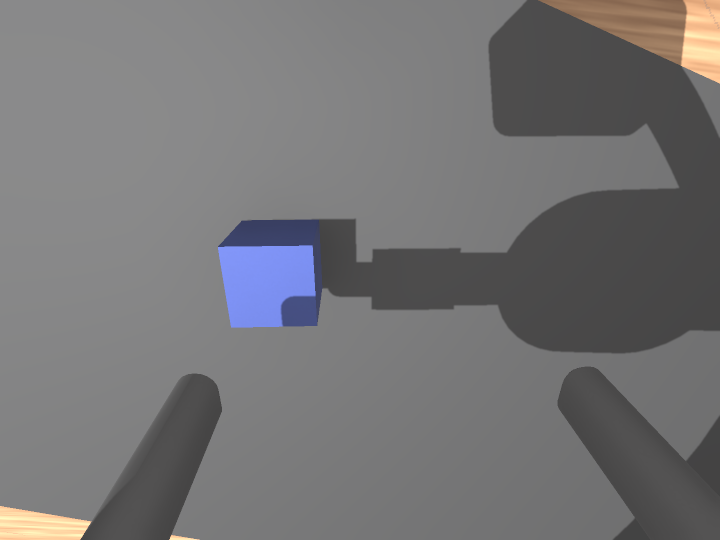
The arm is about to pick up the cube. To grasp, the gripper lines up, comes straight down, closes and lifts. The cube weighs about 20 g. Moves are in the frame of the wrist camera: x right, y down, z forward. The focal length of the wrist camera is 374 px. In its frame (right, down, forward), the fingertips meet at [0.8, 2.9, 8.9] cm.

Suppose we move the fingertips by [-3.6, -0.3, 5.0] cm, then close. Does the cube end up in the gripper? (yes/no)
no

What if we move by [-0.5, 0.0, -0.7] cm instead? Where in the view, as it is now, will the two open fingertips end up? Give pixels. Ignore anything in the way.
[189, 404] and [552, 396]
